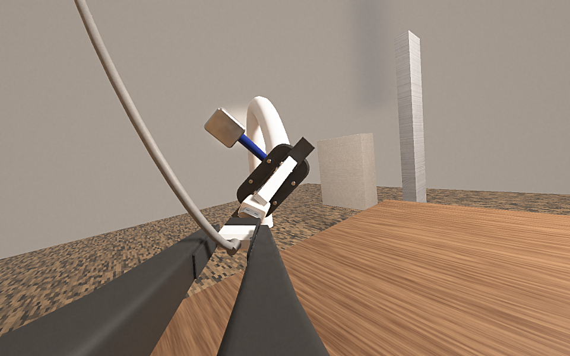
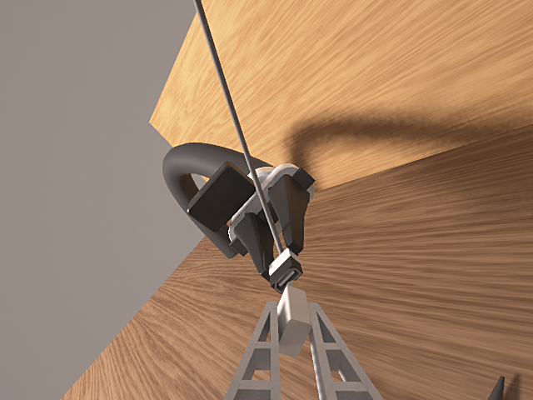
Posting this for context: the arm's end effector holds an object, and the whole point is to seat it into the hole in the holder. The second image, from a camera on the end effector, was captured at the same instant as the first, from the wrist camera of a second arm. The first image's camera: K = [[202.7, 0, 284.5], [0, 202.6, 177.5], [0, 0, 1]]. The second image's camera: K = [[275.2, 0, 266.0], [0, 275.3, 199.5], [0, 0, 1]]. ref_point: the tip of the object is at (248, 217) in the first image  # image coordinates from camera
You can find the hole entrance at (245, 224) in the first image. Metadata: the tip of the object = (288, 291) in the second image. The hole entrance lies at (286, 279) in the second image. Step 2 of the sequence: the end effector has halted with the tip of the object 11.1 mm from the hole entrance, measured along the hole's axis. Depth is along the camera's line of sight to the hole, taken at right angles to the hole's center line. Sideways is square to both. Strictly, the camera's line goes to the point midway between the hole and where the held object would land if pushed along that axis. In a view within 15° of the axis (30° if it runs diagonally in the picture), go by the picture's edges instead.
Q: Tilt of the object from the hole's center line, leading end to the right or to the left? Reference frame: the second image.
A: right
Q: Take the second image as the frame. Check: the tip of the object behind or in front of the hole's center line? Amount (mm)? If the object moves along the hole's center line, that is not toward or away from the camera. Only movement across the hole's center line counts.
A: 0.0 mm
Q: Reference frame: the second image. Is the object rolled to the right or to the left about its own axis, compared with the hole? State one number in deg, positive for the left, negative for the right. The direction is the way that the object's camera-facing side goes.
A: 23
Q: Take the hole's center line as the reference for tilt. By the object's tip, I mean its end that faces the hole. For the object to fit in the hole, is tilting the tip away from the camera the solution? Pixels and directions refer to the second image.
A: Yes
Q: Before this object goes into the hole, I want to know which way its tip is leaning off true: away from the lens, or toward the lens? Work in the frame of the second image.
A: Toward the lens
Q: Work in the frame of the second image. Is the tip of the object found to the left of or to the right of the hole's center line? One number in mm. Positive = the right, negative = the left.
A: -0.1
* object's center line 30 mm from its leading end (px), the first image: (258, 204)
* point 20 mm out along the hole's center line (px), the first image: (251, 212)
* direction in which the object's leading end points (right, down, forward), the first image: [-0.07, 0.15, -0.99]
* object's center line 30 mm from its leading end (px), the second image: (293, 338)
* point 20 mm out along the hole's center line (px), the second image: (290, 302)
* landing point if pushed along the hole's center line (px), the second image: (286, 279)
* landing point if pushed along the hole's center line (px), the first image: (245, 224)
